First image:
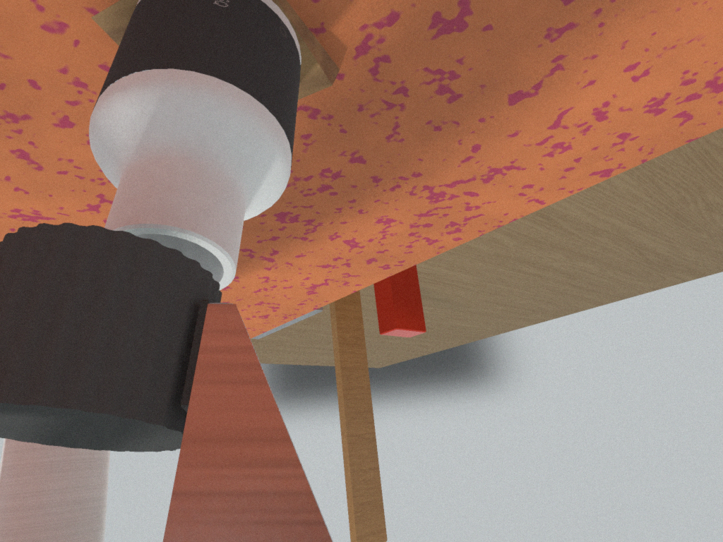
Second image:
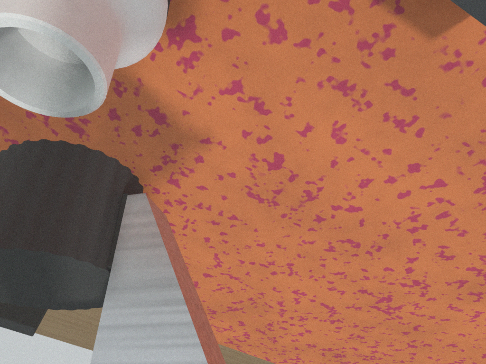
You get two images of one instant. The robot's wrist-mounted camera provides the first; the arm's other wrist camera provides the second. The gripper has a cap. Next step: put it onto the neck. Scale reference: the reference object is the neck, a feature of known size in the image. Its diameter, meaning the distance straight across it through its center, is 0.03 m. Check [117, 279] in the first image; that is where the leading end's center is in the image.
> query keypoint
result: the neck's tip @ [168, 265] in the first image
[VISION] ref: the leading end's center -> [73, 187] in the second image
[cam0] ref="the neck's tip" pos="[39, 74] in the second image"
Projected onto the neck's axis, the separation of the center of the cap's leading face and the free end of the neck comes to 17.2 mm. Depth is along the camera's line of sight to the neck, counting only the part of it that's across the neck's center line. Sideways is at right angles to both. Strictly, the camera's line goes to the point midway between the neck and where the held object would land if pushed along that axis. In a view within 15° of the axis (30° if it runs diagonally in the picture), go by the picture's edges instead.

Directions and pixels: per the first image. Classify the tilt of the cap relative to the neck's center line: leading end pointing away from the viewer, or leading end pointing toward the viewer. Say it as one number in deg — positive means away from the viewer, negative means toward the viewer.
-5

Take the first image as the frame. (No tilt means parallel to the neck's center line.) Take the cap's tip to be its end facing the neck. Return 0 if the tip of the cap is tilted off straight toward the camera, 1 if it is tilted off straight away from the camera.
0

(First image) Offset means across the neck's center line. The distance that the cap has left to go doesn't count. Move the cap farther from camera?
Yes
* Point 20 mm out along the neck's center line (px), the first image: [149, 346]
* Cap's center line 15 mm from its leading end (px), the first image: [92, 362]
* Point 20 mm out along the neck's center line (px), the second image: [8, 142]
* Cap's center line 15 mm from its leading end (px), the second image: [56, 239]
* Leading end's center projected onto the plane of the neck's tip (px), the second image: [89, 135]
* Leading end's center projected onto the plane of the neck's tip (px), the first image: [139, 203]
